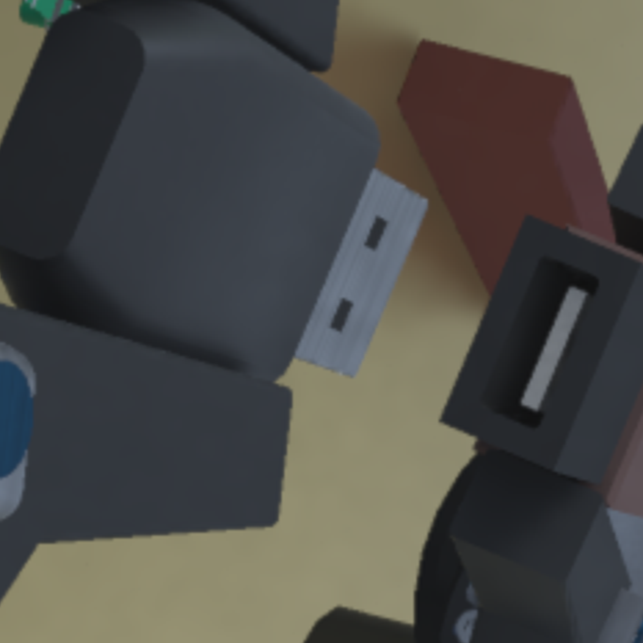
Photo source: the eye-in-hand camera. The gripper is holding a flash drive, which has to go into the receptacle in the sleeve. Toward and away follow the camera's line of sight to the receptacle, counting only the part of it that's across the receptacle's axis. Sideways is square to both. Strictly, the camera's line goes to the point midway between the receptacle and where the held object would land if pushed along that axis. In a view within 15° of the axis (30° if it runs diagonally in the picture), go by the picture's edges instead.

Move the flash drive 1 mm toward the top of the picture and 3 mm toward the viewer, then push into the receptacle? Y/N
Yes. It's already straight, so go ahead.
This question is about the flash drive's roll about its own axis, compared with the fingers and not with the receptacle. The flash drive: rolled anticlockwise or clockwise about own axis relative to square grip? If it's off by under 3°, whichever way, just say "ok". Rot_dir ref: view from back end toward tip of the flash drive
clockwise
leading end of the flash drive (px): (361, 276)
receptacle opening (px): (539, 342)
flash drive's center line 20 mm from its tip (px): (216, 208)
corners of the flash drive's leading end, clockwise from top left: (365, 174), (431, 201), (356, 379), (290, 351)
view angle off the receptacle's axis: 19°
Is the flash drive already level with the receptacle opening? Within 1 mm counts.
no
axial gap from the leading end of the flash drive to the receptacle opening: 28 mm
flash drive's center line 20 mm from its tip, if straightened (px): (215, 209)
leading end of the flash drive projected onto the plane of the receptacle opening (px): (502, 342)
